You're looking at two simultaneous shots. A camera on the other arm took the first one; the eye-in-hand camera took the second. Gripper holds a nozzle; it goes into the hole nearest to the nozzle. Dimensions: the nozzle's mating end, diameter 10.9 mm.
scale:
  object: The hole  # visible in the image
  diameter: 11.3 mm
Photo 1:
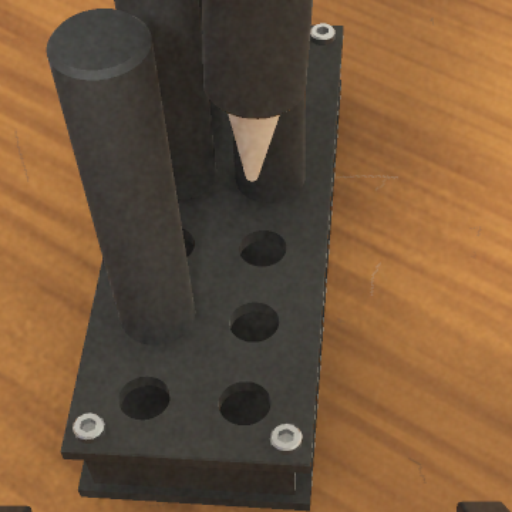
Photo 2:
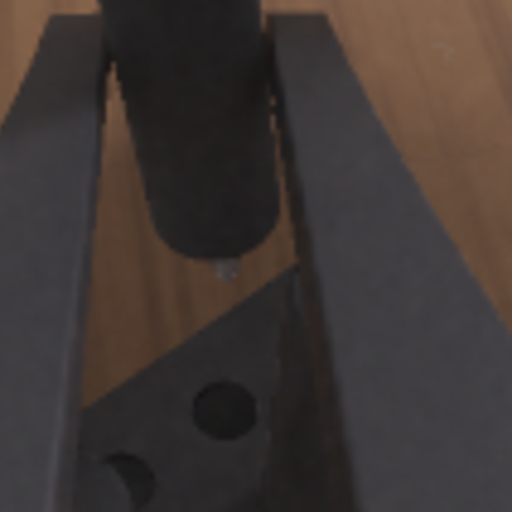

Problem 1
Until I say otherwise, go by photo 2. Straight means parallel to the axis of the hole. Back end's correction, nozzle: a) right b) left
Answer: a
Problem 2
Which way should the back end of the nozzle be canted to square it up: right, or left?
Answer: It should be canted right.
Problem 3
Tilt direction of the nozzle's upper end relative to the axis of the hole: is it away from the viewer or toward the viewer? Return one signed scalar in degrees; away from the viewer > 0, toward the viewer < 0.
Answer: -1
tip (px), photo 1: (251,177)
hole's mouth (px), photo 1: (254,322)
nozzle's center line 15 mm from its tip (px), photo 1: (254,103)
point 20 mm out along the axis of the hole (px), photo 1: (249,259)
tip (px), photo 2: (227,276)
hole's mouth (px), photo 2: (225,410)
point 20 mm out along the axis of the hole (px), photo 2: (228,357)
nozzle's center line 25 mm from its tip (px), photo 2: (210,176)
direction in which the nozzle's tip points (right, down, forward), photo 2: [0.10, 0.66, 0.74]
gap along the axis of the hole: 42 mm
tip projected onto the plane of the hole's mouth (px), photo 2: (221,402)
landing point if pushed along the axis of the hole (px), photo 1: (261,324)
